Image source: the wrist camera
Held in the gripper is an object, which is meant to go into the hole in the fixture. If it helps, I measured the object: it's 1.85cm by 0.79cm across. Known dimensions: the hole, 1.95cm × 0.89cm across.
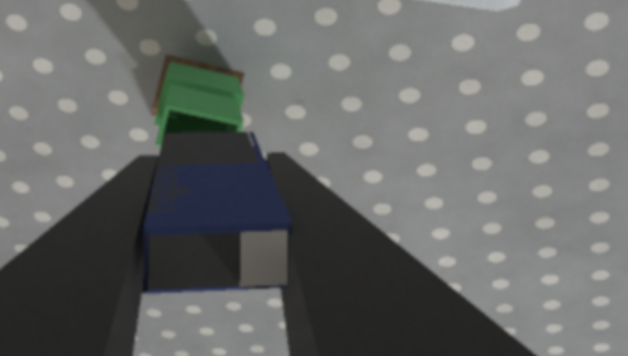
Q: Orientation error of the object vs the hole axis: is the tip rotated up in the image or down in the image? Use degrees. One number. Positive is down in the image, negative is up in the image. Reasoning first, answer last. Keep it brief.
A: Tip at [208, 151]
50 mm back along its center line: [217, 245]
If it were straight, that would be at [215, 253]
The difference has a component of 7.3 px up in the image
At about 7.87 px/mm, that's 7.3 / 7.87 = 0.9 mm
Its tail end leans asin(0.9 / 50) = 1° that way, so its tip points down in the image
=> 1

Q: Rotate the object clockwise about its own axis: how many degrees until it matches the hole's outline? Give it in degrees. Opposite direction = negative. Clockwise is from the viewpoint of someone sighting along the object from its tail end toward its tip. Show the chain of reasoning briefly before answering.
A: Across its tip, its midline runs from [166, 152] to [249, 150]
Matched to the hole, that would run from [168, 142] to [248, 160]
So it's rolled about 13° counterclockwise
=> 13

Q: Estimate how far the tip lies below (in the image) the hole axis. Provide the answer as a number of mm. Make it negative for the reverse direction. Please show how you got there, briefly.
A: Tip at [208, 151], hole at [199, 133]
Gap along the axis ≈ 44.2 mm
Pushed straight in, it lands at [205, 108]
Its miss has a component of 24.6 px up in the image
Scale that way ≈ 3.71 px/mm
Offset = 24.6 / 3.71 = 6.6 mm
=> -6.6
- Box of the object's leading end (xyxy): [166, 134, 249, 168]
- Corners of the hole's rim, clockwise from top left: [169, 109], [238, 124], [230, 157], [161, 141]
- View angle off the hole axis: 13 degrees
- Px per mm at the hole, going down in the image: 3.7
